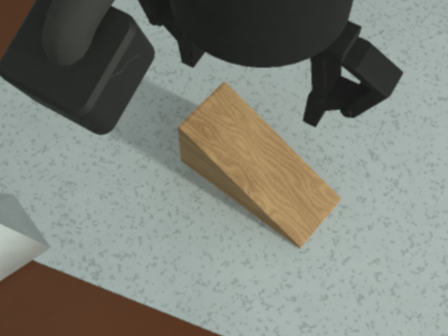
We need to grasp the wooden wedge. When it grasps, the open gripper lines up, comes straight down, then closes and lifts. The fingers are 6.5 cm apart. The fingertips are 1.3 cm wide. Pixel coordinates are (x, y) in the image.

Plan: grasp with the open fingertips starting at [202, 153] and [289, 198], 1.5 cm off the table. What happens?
A finger hits the wooden wedge on the way in.
